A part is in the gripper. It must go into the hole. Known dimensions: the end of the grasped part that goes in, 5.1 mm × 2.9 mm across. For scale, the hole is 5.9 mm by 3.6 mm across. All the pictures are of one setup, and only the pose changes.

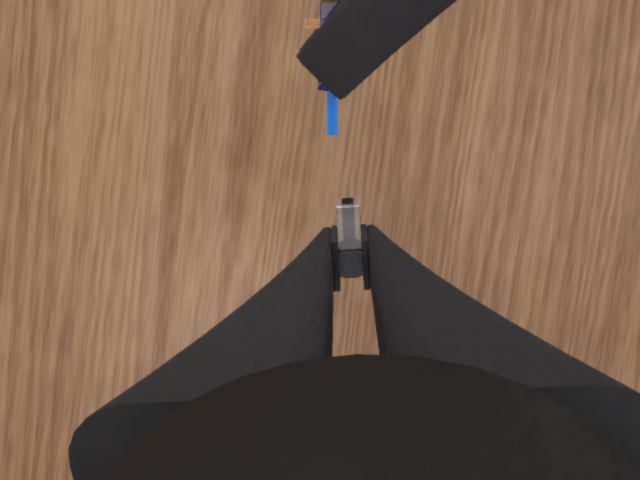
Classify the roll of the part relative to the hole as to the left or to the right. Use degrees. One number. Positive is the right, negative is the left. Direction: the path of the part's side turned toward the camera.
0.0
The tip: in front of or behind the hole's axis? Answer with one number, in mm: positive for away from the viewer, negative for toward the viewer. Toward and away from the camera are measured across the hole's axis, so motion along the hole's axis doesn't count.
-2
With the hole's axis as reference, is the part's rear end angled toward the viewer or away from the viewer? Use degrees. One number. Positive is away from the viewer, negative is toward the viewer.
-2.9
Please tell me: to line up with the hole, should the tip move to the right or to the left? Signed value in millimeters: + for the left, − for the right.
-3
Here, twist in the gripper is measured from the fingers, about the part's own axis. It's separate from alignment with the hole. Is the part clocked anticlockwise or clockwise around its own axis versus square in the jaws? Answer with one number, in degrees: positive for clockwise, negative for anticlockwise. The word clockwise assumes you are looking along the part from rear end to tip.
0.0
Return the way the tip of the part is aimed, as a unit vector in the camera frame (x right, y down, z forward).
[0.02, 0.90, 0.44]
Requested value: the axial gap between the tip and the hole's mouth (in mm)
21

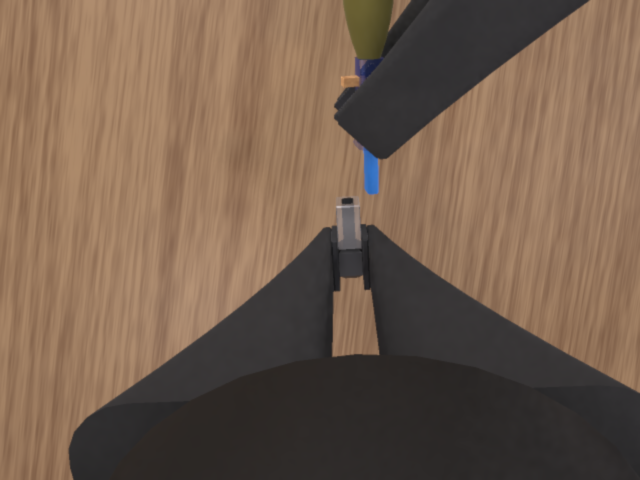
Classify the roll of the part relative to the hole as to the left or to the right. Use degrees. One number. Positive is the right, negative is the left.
11.6
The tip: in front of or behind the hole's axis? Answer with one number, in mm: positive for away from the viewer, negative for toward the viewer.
-16
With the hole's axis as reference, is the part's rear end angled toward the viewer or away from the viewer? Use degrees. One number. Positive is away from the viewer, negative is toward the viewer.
-3.0
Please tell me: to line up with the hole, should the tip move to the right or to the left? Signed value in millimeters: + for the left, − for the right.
7
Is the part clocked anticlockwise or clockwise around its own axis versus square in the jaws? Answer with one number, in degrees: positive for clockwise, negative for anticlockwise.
-11.6
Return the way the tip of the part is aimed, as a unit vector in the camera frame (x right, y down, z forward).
[0.06, 0.90, 0.44]
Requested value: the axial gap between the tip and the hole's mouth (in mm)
8

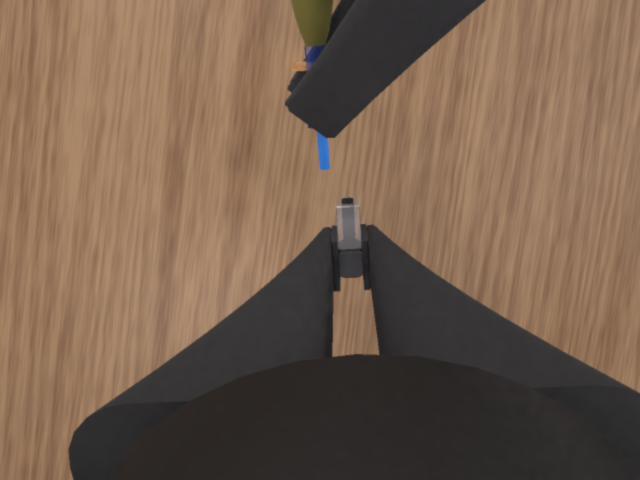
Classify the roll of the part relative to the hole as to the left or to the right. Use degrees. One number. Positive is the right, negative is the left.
0.7
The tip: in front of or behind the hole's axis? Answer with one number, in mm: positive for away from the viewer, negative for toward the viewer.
1
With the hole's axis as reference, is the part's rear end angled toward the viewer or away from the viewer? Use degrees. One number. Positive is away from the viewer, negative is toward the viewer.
-0.3
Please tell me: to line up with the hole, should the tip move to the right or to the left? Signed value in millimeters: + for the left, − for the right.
-6
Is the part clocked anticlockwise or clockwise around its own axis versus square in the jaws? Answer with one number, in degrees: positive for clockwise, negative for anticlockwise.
0.2
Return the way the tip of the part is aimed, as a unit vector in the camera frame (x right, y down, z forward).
[0.08, 0.92, 0.39]
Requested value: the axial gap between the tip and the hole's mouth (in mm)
10

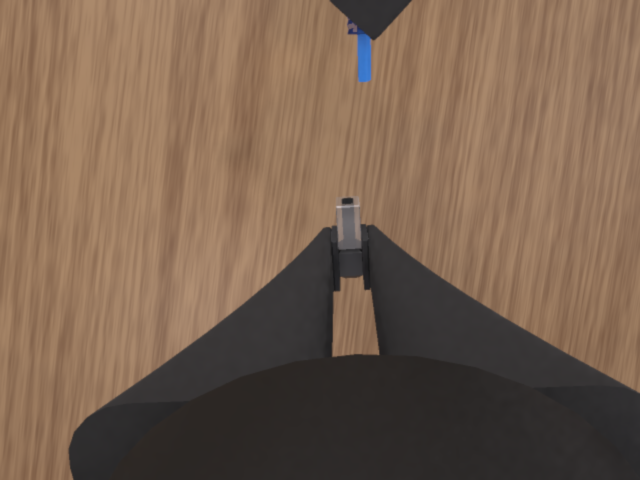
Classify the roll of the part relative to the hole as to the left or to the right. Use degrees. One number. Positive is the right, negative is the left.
-16.4
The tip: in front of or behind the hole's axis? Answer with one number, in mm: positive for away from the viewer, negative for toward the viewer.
5
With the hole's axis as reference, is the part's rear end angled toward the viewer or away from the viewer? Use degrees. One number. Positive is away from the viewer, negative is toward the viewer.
-1.5
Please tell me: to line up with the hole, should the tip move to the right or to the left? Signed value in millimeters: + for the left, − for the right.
7
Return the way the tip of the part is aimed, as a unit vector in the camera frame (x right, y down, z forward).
[0.05, 0.91, 0.41]
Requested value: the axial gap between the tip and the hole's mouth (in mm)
33

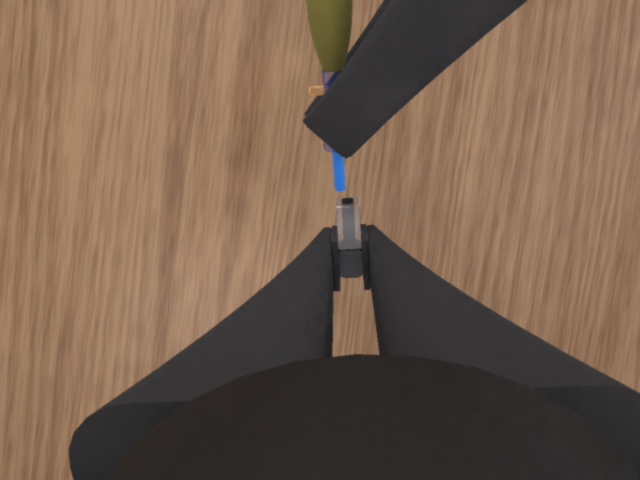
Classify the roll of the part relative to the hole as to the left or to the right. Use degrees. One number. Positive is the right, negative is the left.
7.4
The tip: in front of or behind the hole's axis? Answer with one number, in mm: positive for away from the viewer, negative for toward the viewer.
0
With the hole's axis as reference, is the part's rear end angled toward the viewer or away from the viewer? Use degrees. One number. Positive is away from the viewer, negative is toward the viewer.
-2.6
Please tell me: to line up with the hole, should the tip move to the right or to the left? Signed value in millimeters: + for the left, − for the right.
-2
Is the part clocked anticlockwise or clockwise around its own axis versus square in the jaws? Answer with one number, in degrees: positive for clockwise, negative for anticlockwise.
-5.9
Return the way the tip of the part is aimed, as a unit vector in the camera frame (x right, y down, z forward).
[0.07, 0.90, 0.43]
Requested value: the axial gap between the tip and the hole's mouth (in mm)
4

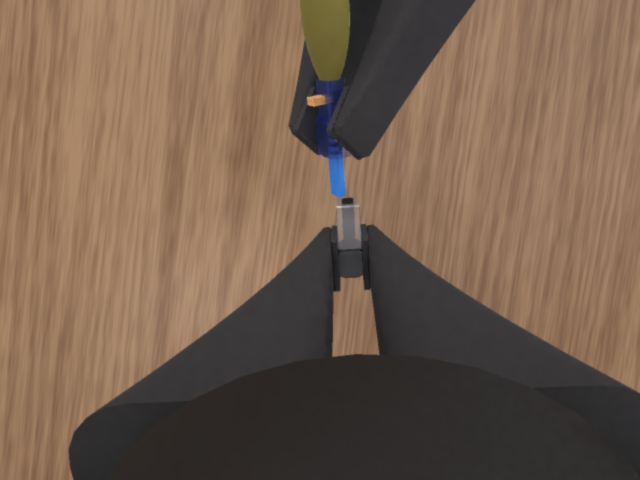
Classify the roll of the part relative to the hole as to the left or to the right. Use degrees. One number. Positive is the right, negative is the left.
31.9
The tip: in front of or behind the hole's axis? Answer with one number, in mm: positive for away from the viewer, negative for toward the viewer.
2
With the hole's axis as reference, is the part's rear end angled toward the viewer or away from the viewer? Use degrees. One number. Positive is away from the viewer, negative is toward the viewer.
-3.1
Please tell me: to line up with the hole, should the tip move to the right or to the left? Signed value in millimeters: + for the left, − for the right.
-3
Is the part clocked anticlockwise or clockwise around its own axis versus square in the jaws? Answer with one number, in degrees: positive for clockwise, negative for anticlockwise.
18.7
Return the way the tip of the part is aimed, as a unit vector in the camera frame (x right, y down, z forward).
[0.08, 0.90, 0.44]
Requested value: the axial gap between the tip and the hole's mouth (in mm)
2

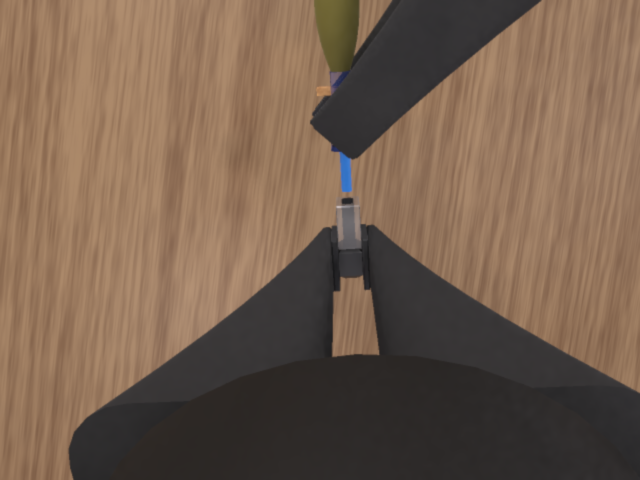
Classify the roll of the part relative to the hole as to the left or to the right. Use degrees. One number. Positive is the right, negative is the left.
0.0
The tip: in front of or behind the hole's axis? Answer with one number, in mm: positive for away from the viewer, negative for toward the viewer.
0
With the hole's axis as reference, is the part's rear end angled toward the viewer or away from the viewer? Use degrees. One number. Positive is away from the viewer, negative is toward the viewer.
0.0
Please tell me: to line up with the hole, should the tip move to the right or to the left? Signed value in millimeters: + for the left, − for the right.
0
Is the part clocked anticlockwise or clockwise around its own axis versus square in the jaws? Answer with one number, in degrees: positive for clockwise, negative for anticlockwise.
0.0
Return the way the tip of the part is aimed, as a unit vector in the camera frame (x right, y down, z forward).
[0.07, 0.92, 0.39]
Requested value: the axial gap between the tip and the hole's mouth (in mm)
4

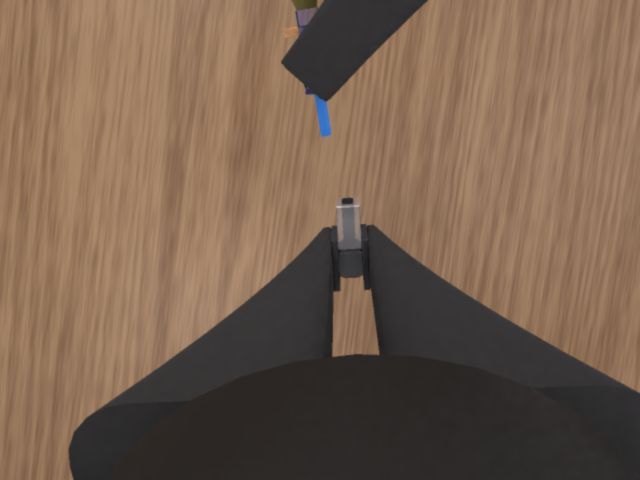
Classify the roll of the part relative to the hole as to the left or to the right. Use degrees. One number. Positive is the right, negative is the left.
0.0
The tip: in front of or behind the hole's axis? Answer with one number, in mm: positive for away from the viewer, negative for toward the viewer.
3
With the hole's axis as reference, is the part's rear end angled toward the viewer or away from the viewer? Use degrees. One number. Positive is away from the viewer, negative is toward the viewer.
-2.4
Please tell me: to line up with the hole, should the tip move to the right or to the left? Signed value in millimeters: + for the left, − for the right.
-5
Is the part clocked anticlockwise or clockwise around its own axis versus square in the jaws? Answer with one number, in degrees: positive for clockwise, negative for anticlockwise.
0.1
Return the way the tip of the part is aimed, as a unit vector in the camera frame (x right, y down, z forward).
[0.16, 0.89, 0.42]
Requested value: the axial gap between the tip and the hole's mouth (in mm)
20
